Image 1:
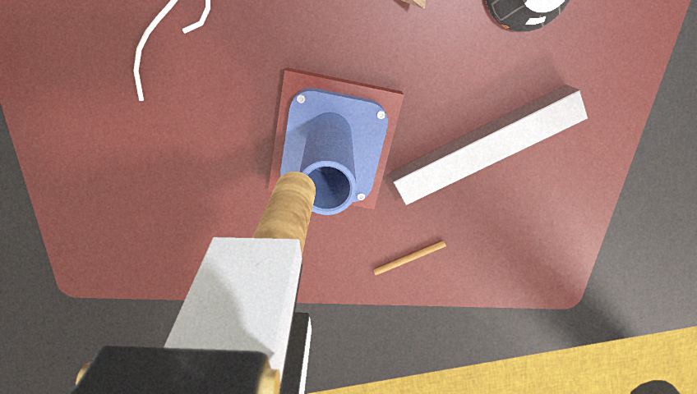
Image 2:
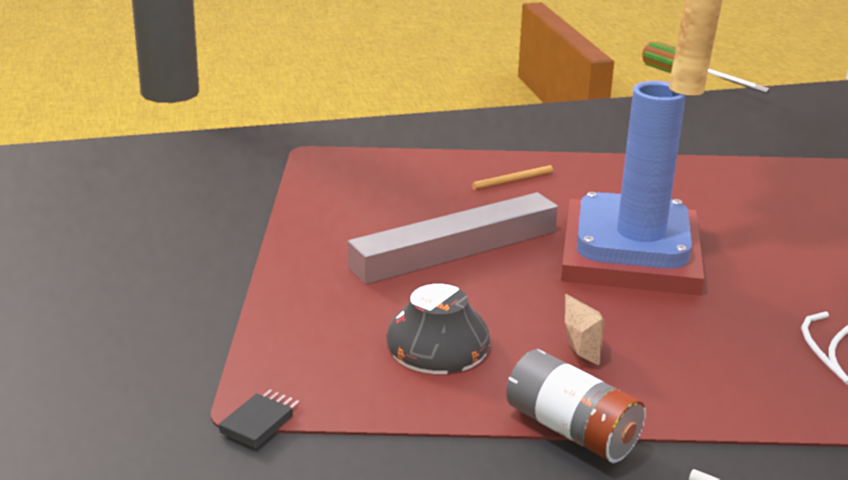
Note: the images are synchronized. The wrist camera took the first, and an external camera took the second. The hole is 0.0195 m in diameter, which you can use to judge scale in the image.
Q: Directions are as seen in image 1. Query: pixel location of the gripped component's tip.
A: (295, 190)
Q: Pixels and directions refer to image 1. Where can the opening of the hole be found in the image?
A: (326, 189)
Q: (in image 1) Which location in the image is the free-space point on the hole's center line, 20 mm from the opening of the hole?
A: (325, 211)
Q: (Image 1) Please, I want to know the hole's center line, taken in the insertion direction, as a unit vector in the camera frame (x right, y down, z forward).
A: [-0.02, -0.44, 0.90]
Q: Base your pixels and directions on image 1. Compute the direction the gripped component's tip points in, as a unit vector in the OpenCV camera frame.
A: [0.02, -0.43, 0.90]
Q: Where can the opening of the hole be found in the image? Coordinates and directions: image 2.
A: (659, 89)
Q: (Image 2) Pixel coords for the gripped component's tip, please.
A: (686, 88)
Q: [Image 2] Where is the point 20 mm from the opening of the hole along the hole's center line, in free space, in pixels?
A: (665, 49)
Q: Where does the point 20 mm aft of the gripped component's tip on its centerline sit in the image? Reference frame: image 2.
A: (694, 48)
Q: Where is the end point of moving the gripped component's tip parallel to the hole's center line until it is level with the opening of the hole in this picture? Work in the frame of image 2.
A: (686, 89)
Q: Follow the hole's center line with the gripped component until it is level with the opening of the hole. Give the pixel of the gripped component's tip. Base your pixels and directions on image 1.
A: (295, 189)
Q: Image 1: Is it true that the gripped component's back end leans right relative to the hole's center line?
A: no
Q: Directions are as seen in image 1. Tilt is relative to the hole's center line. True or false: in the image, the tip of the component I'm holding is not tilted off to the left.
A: True
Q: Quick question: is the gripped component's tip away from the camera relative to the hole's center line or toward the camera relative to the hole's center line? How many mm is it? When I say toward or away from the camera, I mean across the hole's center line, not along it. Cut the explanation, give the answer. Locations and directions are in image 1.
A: away, 2.1 mm
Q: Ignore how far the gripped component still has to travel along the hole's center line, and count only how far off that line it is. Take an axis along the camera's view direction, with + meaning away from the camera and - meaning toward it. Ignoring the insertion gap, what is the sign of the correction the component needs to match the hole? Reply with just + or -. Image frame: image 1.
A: -
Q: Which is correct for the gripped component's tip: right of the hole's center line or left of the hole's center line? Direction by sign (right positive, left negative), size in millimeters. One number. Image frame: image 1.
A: -12.6
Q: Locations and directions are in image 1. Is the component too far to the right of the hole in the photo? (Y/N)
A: N
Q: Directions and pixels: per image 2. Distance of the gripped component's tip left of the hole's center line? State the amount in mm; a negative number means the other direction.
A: -12.3
